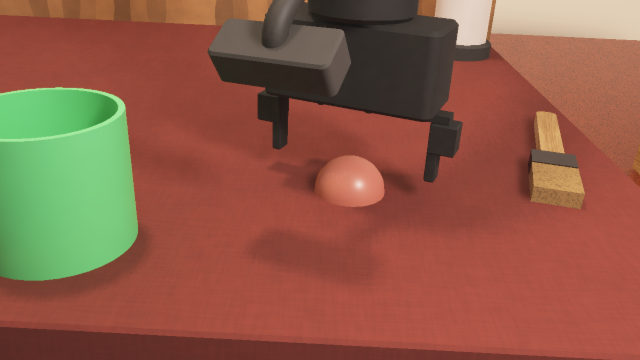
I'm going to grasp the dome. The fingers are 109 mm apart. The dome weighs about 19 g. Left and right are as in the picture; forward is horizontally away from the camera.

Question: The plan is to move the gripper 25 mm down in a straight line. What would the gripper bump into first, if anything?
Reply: The table
